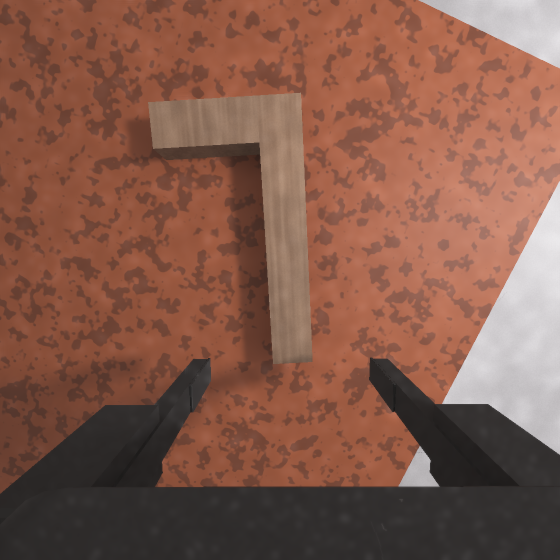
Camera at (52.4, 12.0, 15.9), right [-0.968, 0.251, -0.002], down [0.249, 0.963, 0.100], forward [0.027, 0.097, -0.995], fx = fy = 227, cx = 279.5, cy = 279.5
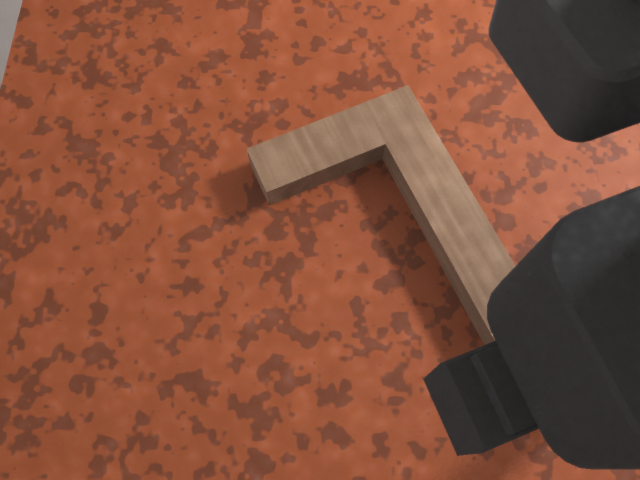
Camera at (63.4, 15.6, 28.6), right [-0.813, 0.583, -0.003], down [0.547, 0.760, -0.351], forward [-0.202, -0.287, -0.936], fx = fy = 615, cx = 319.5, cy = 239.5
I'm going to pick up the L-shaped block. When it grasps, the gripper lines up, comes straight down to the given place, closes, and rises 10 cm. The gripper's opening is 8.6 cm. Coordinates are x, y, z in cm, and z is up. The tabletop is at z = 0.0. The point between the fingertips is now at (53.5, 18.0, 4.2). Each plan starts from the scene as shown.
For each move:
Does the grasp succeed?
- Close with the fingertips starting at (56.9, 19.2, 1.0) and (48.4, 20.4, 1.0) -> No
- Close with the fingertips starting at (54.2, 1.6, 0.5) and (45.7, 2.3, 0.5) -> No
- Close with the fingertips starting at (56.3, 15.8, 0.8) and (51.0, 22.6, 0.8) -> No
